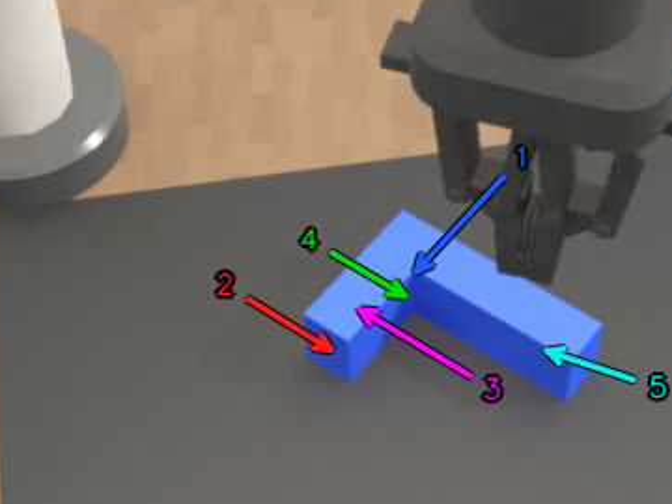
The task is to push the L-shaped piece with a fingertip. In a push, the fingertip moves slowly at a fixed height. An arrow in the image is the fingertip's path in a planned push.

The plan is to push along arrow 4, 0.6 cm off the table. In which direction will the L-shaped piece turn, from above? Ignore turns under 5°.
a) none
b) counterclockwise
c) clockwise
a
